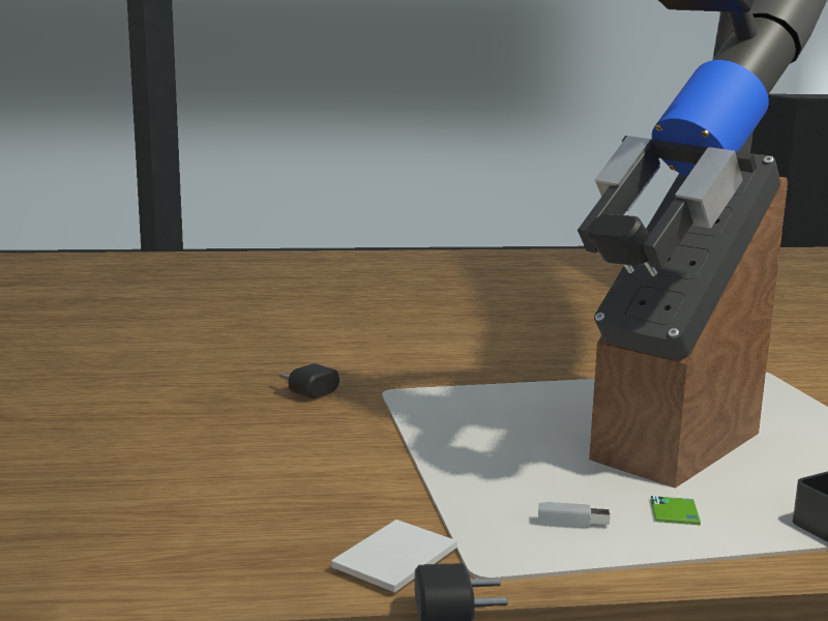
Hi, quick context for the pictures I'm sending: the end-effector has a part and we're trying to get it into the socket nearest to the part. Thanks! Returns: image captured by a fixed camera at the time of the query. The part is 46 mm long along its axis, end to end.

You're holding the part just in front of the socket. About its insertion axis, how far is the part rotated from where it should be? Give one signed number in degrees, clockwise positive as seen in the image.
+4°

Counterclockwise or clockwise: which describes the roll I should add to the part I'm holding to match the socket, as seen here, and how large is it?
Counterclockwise, 4°.

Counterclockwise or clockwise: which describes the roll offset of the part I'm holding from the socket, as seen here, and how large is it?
Clockwise, 4°.

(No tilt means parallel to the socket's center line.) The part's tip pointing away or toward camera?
toward

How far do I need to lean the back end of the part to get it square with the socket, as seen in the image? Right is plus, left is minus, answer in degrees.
9°

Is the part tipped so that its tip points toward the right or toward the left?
Its tip points toward the right.

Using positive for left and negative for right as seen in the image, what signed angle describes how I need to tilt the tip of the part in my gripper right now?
9°
